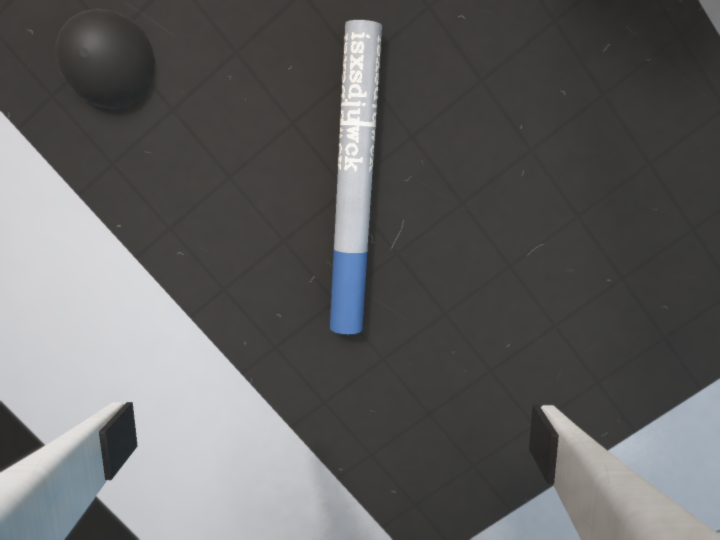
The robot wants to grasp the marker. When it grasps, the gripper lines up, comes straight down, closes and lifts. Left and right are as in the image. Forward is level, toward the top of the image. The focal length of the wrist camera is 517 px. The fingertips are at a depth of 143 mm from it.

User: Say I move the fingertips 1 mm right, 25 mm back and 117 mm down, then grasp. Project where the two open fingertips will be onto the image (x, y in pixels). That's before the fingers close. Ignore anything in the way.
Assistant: [242, 348] and [457, 349]

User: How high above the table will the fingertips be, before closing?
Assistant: 6 mm

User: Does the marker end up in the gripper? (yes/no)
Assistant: no

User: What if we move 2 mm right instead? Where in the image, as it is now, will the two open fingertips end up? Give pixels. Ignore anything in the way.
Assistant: [142, 423] and [536, 426]

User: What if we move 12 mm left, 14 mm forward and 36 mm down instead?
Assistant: [143, 331] and [466, 333]

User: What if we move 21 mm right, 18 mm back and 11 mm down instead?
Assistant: [224, 458] and [583, 461]

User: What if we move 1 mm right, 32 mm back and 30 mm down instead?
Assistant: [185, 462] and [498, 465]
